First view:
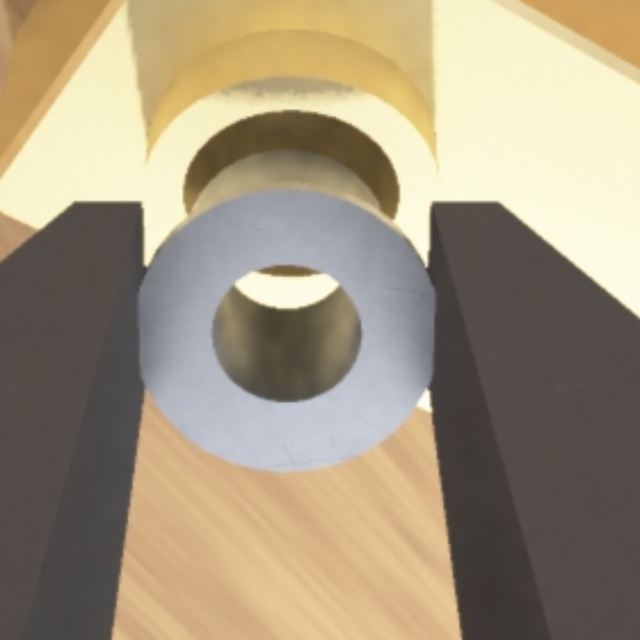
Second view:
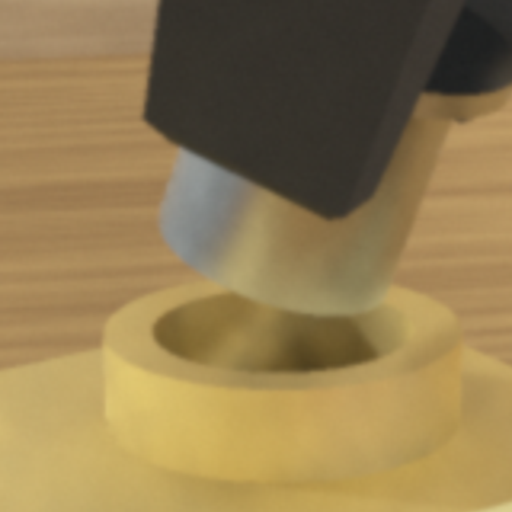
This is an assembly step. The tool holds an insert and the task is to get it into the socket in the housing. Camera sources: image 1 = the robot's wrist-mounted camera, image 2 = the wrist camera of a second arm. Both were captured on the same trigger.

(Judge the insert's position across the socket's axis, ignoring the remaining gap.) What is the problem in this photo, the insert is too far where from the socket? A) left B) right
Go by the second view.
A
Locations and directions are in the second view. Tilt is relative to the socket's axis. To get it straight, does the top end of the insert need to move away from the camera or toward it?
Away
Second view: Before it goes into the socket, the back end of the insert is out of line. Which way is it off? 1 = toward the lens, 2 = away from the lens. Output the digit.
1
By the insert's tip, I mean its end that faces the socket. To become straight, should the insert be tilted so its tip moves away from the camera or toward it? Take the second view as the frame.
It should be tilted so its tip moves toward the camera.
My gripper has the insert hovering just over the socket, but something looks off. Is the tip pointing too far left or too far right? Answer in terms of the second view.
Too far left.
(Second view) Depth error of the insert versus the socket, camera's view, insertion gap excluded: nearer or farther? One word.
farther
